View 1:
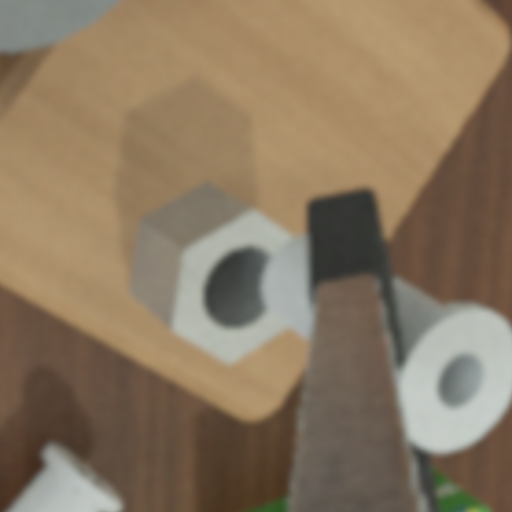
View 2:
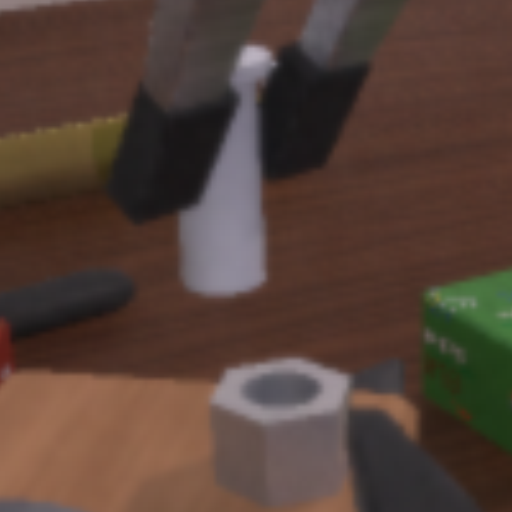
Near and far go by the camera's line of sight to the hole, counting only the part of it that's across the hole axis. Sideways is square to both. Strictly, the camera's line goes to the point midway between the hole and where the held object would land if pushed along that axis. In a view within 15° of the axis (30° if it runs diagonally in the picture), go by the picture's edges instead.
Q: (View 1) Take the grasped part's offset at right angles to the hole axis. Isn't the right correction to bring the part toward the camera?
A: No
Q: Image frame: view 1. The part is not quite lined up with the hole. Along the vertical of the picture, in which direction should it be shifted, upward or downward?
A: Downward
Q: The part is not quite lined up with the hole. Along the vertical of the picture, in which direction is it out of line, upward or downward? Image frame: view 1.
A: Upward
